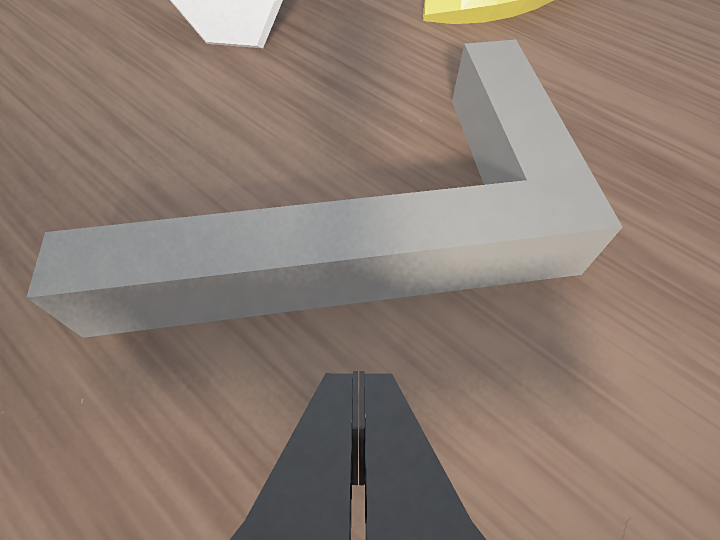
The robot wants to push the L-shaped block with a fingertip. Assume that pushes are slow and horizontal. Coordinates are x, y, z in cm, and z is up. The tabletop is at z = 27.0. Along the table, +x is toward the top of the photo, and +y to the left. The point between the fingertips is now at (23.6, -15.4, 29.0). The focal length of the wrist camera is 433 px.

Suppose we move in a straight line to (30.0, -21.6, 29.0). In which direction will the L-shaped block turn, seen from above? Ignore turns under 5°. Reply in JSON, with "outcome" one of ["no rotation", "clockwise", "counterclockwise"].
{"outcome": "counterclockwise"}

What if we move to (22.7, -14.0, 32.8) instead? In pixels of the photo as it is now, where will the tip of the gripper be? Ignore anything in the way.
(269, 391)

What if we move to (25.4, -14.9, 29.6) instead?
(337, 320)

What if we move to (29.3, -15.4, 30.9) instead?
(359, 166)

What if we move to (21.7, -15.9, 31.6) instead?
(388, 469)

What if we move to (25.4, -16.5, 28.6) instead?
(400, 334)

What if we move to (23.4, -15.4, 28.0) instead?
(358, 416)

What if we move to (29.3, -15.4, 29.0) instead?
(358, 210)

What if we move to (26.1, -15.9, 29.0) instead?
(375, 303)
